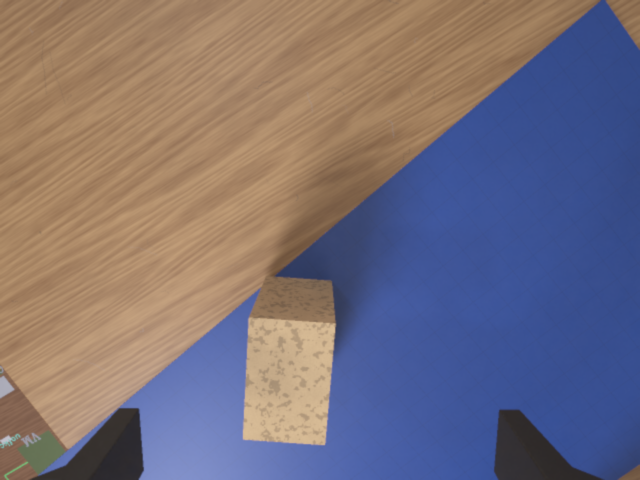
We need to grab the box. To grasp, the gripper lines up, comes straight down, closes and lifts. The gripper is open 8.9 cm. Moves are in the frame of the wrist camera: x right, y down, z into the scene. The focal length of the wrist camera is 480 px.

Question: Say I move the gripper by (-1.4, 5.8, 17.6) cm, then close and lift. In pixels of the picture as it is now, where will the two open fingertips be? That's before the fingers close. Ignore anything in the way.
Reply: (224, 415) and (368, 416)

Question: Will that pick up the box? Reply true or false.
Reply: true

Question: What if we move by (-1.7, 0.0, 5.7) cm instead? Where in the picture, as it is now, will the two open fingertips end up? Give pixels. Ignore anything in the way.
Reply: (152, 376) and (393, 376)

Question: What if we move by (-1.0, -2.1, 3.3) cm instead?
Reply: (147, 330) and (425, 331)
